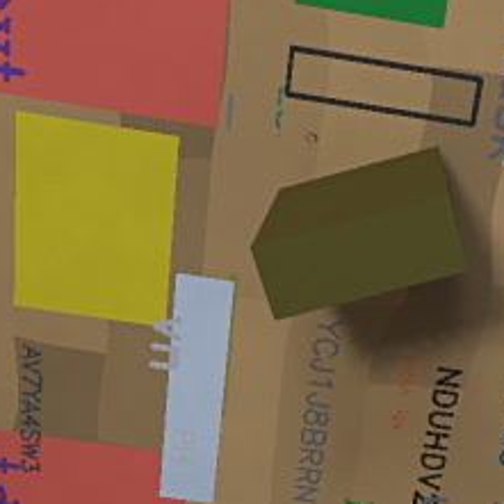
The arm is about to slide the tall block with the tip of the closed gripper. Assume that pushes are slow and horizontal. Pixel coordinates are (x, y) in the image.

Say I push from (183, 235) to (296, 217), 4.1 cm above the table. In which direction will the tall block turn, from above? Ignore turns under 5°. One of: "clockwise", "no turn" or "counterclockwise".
clockwise
